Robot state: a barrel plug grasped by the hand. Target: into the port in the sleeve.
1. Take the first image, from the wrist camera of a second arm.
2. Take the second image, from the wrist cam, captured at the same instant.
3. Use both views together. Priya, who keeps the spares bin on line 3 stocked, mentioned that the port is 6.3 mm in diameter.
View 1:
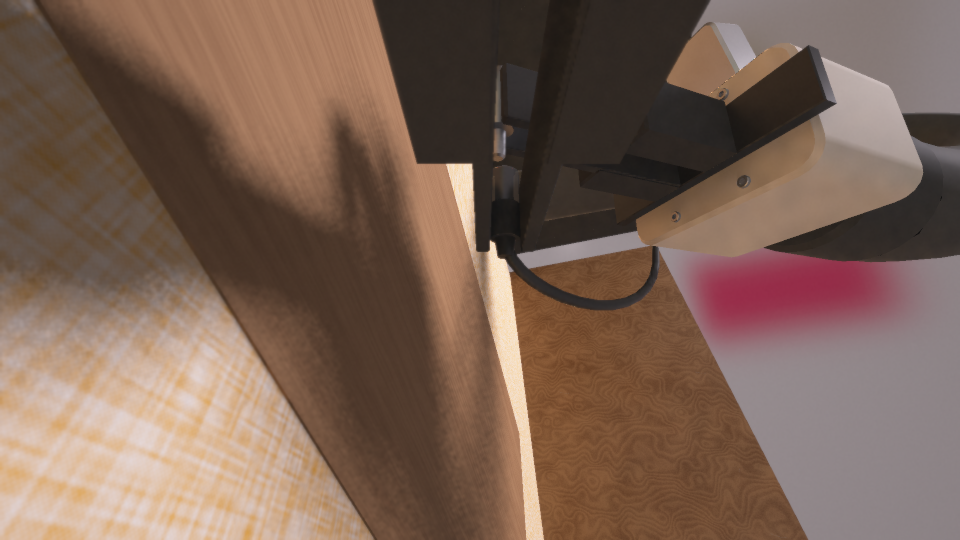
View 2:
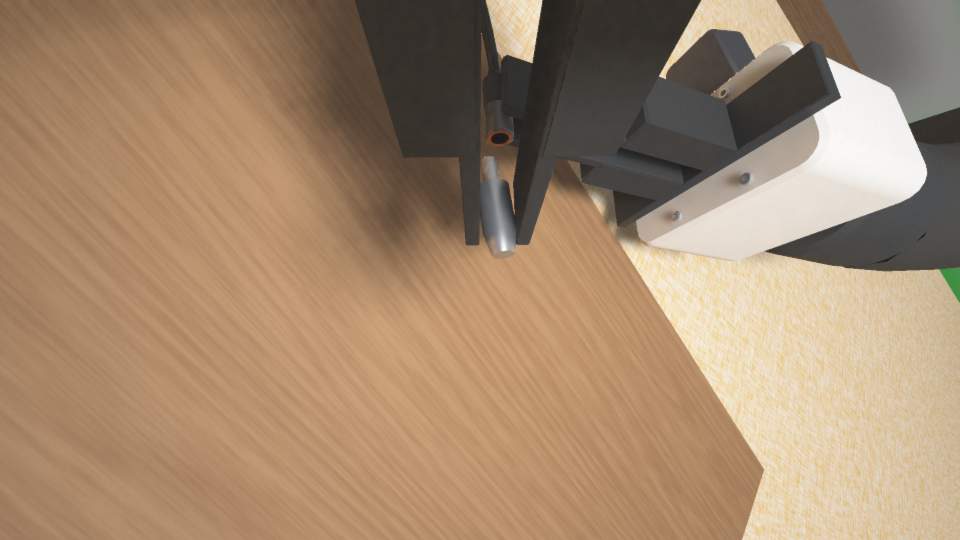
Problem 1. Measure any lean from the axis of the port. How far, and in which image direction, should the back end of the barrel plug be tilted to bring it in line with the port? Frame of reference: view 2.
5° to the left

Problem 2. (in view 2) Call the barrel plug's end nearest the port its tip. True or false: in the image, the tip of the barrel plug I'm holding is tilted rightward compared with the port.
False
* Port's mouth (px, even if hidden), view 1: (503, 172)
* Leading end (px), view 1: (497, 158)
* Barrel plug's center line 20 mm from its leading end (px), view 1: (499, 108)
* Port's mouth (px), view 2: (499, 138)
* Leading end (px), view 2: (488, 159)
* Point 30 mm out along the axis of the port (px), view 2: (505, 217)
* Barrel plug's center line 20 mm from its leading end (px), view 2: (496, 211)
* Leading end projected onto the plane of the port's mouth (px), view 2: (487, 139)
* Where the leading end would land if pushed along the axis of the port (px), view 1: (497, 178)

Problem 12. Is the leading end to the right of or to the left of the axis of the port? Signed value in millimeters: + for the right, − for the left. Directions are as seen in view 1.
-2

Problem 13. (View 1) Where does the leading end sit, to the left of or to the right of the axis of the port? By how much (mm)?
2 mm left
